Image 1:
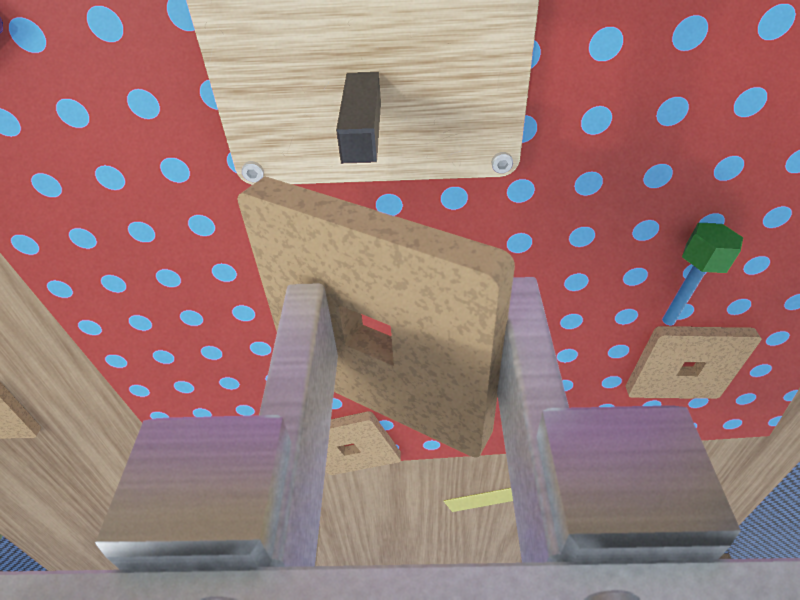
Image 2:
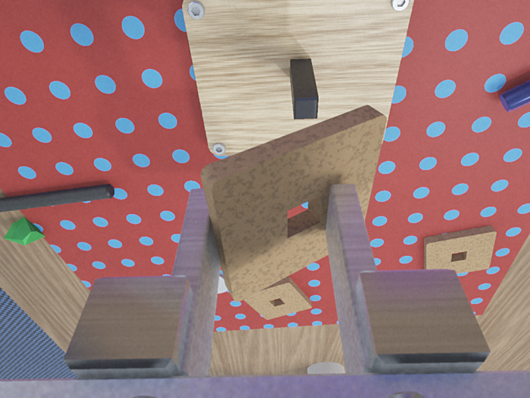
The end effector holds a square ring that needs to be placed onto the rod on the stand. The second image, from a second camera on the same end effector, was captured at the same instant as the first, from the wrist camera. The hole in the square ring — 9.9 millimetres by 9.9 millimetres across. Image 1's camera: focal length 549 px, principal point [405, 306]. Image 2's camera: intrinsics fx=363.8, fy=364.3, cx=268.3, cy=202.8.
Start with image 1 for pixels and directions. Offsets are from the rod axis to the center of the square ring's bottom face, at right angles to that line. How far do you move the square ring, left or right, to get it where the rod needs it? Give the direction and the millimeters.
8 mm left
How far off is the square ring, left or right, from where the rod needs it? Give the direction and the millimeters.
8 mm right
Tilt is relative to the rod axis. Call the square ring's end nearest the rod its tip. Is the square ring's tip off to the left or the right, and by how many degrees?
The right, 30°
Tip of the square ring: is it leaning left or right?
Right.
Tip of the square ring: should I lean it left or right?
Left.
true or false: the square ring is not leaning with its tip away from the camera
true
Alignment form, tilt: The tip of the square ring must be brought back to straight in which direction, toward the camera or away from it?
The tip must be brought back 5° away from the camera.
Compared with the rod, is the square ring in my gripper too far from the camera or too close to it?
It's too far from the camera.
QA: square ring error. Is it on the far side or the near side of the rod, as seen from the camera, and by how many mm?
Far side, 2 mm
